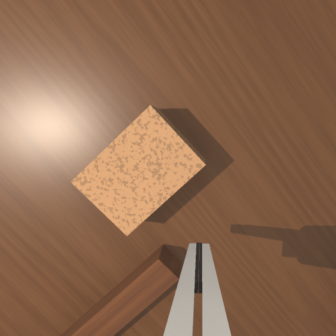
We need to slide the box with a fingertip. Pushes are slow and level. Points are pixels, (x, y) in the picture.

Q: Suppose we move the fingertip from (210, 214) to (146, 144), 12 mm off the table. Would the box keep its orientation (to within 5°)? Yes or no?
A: No
